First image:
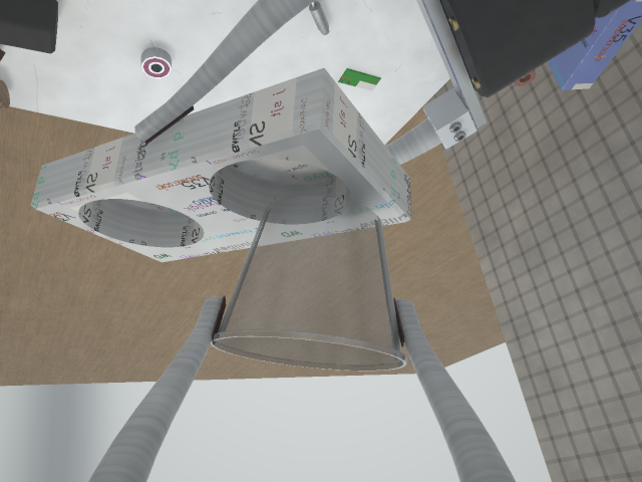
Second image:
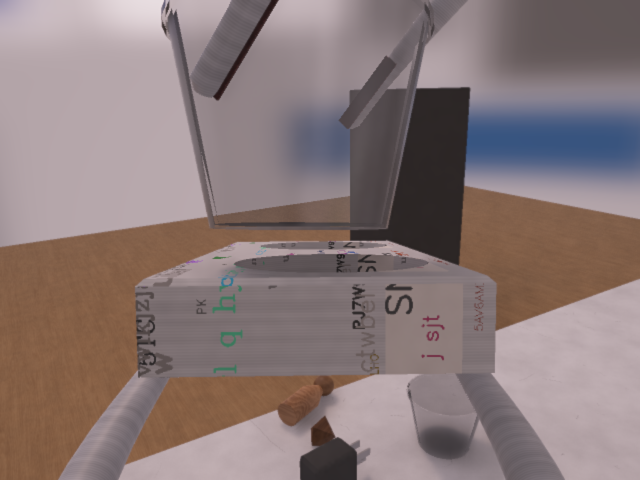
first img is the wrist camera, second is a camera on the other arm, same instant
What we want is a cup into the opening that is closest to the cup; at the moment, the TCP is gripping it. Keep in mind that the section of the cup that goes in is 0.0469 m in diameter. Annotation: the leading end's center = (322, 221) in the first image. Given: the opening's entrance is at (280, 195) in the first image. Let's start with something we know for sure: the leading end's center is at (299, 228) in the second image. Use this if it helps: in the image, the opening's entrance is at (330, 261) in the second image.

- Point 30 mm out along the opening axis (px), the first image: (274, 266)
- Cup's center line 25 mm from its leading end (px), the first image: (316, 282)
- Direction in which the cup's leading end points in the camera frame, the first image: [0.10, -0.94, 0.34]
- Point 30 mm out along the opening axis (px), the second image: (330, 160)
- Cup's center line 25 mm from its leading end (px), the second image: (299, 134)
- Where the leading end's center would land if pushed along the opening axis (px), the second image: (299, 267)
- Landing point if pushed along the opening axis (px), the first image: (323, 198)
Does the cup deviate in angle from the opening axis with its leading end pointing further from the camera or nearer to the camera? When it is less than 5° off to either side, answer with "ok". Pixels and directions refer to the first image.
ok
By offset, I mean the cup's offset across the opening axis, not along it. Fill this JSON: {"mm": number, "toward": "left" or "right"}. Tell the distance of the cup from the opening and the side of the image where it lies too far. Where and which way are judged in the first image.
{"mm": 18, "toward": "right"}
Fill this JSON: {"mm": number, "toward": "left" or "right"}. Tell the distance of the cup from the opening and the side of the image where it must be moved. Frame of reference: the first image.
{"mm": 18, "toward": "left"}
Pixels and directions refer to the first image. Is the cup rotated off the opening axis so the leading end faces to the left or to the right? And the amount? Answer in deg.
2.7° right
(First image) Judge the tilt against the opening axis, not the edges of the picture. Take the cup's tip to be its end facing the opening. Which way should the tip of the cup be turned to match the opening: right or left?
Left
